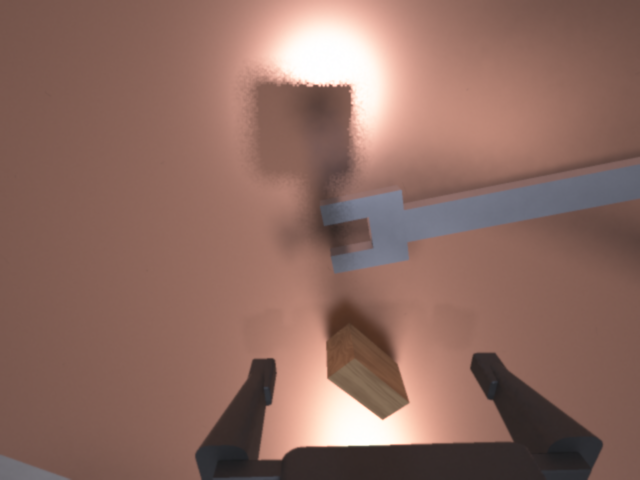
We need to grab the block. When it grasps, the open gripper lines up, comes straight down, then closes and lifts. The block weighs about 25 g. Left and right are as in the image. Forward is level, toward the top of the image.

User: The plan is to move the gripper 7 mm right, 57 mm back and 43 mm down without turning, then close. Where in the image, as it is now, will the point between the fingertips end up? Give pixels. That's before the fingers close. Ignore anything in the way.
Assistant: [368, 380]

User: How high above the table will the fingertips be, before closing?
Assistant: 24 mm

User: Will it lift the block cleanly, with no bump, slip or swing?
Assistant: Yes
